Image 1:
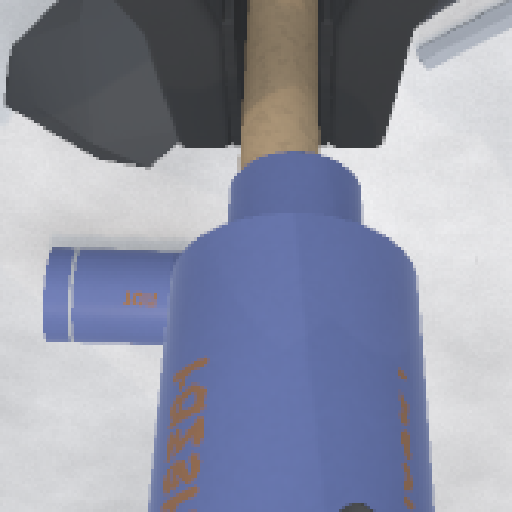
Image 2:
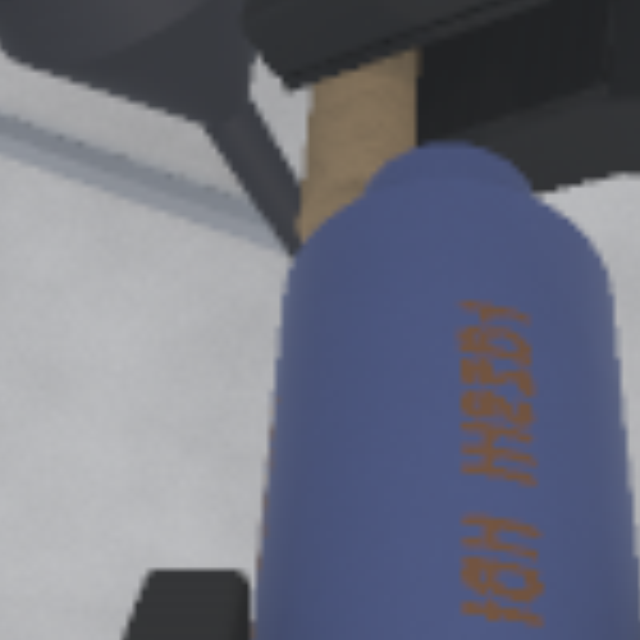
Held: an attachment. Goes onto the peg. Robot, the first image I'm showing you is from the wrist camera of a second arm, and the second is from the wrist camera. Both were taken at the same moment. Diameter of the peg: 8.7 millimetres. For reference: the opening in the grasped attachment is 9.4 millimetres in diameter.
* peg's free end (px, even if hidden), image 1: (277, 230)
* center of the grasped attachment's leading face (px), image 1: (295, 191)
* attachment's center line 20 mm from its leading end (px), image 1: (293, 369)
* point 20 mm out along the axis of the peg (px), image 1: (272, 404)
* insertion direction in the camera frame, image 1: [0.01, -0.73, 0.69]
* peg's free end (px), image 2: (356, 227)
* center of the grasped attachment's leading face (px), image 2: (447, 212)
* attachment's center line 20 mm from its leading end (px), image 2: (447, 394)
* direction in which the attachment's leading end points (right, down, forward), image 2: [0.00, -0.57, 0.82]
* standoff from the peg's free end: 0.0001 m
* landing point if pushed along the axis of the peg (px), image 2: (447, 211)
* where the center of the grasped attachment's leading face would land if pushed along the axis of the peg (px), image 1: (295, 190)
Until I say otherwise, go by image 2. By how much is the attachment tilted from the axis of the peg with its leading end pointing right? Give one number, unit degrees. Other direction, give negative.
0.0
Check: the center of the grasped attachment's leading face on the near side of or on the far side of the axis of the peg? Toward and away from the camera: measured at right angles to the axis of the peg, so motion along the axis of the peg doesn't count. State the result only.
near side
